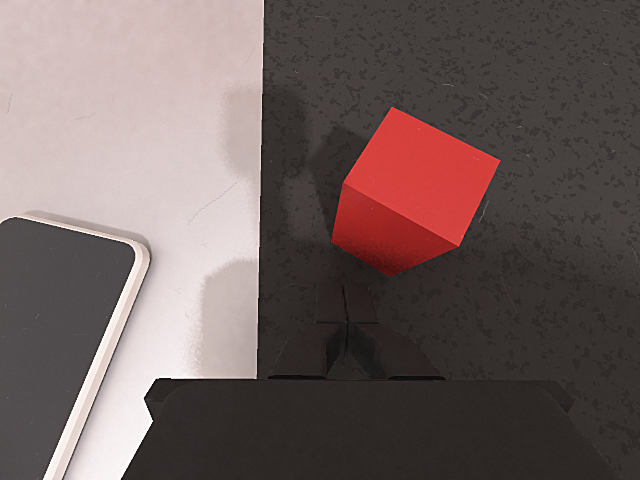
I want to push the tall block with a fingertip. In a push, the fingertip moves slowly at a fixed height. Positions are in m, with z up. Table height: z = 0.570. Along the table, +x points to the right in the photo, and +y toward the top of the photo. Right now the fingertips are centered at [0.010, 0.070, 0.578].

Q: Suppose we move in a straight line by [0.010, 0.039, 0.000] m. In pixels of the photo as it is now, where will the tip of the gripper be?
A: [362, 211]

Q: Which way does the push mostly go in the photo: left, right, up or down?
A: up

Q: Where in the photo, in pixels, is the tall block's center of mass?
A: [390, 213]

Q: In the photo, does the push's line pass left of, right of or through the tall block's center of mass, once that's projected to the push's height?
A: Left of it

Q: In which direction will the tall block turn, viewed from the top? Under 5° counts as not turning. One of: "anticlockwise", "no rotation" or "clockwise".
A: clockwise
